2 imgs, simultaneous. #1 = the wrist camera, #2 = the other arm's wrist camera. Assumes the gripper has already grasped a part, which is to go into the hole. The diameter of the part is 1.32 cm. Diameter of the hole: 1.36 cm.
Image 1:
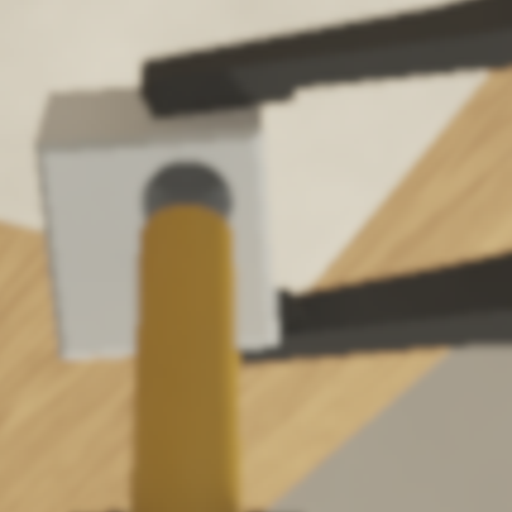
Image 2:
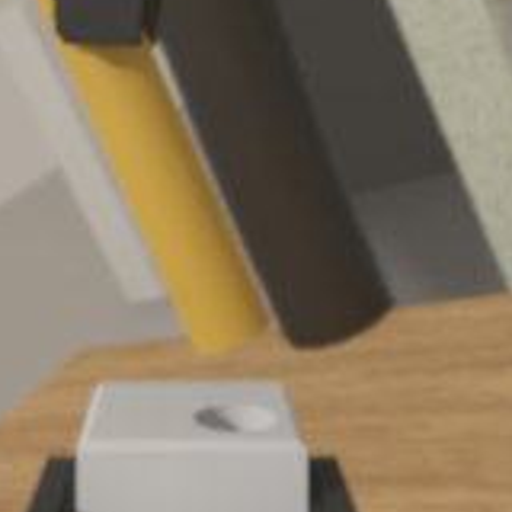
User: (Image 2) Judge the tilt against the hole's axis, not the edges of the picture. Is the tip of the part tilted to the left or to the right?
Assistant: The tip is tilted to the right.

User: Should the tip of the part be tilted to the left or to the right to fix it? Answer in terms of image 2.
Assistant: The tip should be tilted to the left.

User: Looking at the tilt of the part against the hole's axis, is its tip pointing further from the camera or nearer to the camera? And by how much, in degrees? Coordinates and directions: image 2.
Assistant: 1° nearer
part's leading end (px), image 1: (186, 239)
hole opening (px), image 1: (186, 203)
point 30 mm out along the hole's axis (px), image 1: (186, 289)
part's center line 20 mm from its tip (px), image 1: (186, 353)
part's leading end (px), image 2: (234, 336)
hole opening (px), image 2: (234, 417)
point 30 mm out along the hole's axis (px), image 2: (235, 232)
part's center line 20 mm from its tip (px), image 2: (183, 222)
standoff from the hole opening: 13.3 mm
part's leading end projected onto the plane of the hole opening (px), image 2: (234, 417)
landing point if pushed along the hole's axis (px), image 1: (186, 204)
